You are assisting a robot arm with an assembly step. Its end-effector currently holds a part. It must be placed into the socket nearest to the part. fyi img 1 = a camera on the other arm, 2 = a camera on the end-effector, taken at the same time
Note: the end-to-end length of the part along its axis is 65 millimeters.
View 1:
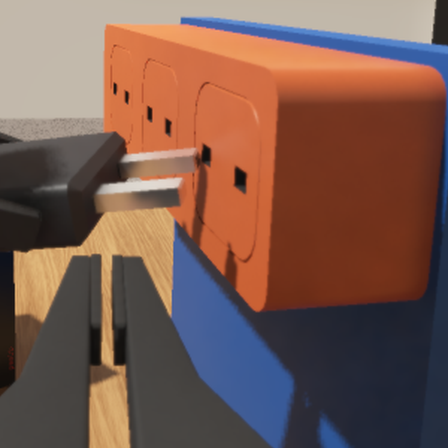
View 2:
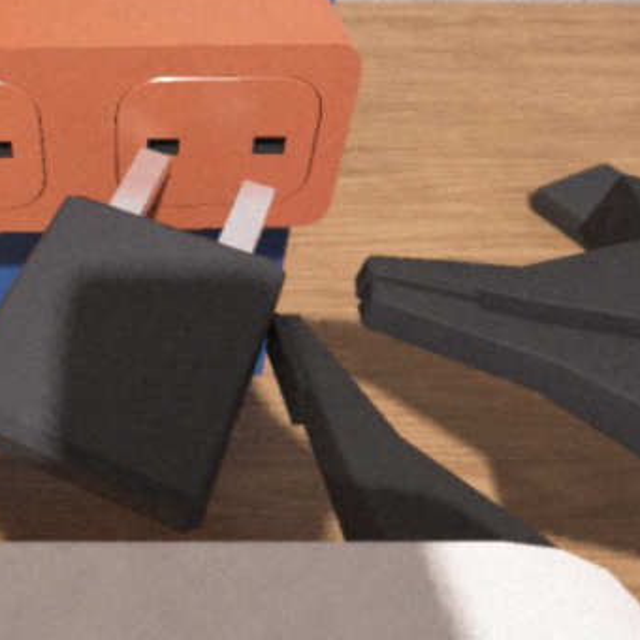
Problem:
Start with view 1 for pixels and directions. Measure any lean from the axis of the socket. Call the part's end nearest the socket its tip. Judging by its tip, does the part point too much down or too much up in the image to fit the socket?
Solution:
up

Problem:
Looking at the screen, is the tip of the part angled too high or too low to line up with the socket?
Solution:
Too high

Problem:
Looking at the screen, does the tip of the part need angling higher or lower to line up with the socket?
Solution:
Lower

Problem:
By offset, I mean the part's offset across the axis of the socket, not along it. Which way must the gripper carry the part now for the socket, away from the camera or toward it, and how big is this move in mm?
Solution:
Toward the camera, 2.9 mm.

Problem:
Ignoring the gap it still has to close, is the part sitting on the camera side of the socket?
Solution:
No

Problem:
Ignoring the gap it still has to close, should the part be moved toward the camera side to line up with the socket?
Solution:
Yes

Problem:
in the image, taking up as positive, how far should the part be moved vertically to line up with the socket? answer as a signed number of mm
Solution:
+1.4 mm

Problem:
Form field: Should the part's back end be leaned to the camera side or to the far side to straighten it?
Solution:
The back end should be leaned 26.5° to the camera side.

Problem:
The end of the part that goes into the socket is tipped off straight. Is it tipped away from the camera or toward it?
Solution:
toward
